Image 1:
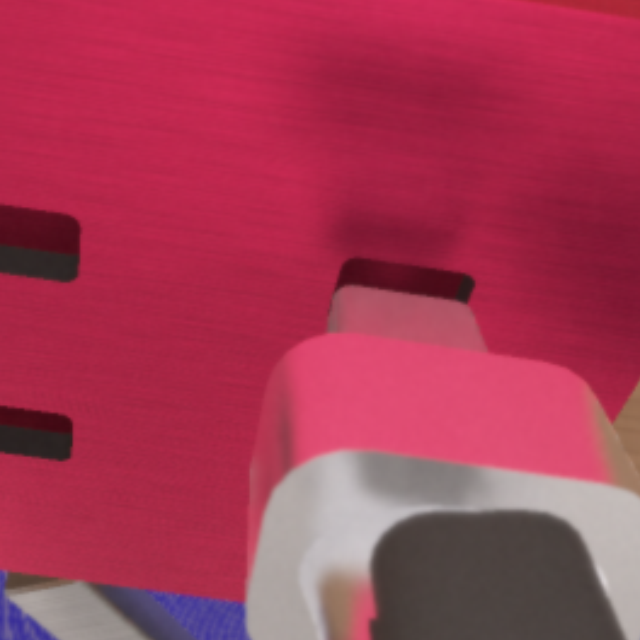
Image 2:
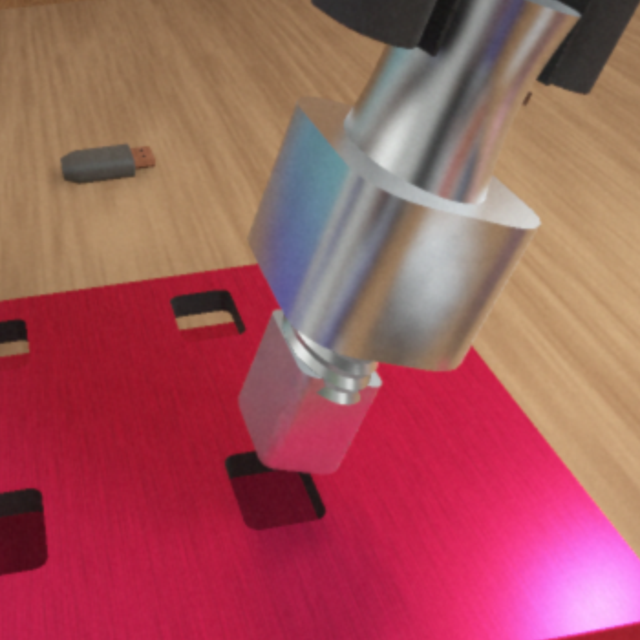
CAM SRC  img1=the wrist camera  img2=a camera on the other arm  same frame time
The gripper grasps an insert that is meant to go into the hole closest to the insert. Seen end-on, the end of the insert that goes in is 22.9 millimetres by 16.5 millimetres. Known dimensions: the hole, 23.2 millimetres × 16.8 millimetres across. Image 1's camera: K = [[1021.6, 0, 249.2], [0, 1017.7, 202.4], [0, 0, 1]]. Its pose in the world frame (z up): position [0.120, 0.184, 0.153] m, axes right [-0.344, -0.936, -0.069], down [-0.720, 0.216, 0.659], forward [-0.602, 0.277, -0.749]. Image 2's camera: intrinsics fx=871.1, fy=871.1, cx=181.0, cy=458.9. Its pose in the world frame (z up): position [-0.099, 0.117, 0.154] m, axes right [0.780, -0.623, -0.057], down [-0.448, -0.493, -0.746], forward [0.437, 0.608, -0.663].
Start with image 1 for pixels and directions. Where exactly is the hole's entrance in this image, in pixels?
(400, 298)
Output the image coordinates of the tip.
(395, 335)
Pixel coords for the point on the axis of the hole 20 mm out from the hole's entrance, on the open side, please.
(405, 389)
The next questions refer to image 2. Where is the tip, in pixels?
(284, 436)
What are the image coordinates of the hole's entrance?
(273, 485)
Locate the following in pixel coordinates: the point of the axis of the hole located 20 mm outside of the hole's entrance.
(274, 409)
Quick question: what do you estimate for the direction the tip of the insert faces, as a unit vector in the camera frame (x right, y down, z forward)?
[-0.28, 0.76, 0.59]
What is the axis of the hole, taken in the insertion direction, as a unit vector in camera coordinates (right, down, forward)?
[0.06, 0.75, 0.66]
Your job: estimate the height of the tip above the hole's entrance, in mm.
11.2
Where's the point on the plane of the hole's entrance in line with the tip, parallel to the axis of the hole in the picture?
(283, 477)
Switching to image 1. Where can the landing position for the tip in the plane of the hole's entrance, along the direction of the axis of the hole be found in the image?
(392, 286)
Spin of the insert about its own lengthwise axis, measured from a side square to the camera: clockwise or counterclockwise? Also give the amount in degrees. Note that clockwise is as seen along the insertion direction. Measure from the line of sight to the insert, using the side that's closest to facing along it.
23.4° clockwise
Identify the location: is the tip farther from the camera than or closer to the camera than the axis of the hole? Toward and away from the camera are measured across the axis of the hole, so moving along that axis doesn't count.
Closer
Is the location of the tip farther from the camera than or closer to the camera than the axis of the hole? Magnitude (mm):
3.1 mm closer
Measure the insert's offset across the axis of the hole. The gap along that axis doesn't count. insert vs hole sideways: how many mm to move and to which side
1.2 mm, right
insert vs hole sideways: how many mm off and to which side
1.2 mm, left
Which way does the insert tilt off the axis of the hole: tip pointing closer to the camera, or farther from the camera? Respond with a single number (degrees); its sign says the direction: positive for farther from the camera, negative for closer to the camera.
19.5
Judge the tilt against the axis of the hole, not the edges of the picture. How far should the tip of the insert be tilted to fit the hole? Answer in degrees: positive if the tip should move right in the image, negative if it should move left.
+5.1°
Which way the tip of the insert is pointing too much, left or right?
It points too much to the left.
